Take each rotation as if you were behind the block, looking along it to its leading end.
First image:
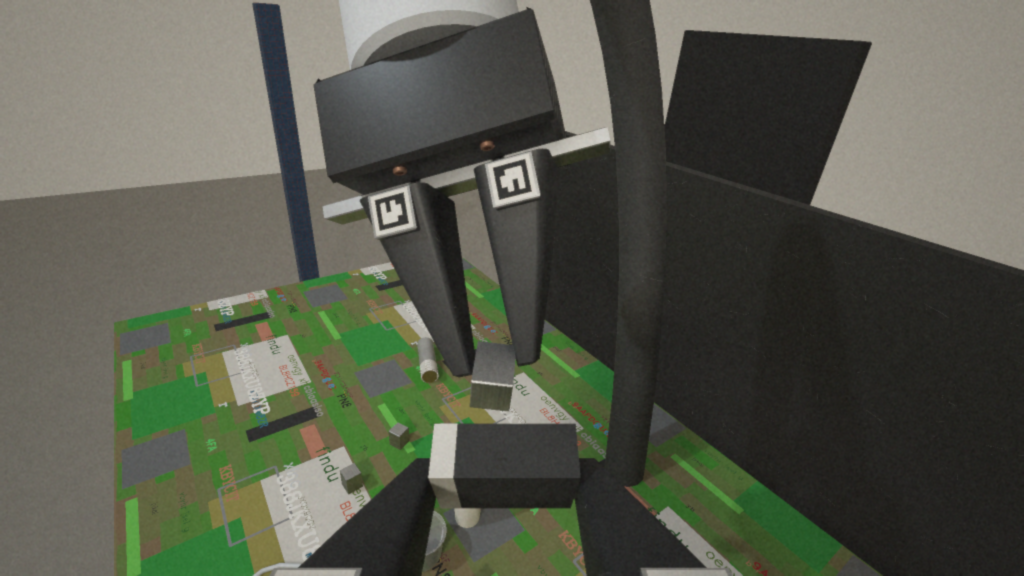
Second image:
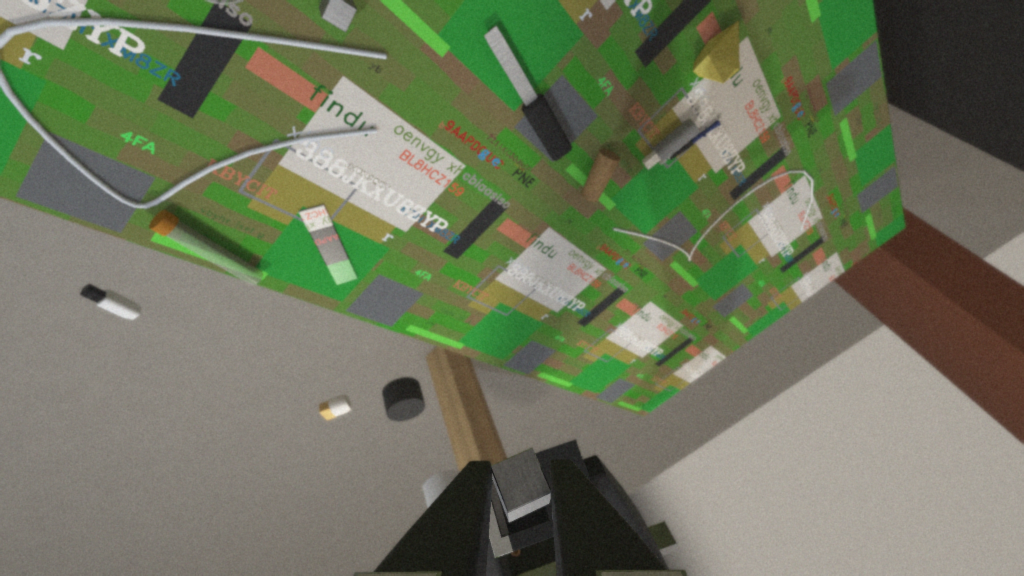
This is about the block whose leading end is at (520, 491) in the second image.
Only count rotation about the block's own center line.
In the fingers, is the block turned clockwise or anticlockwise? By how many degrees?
Anticlockwise, 22.8°
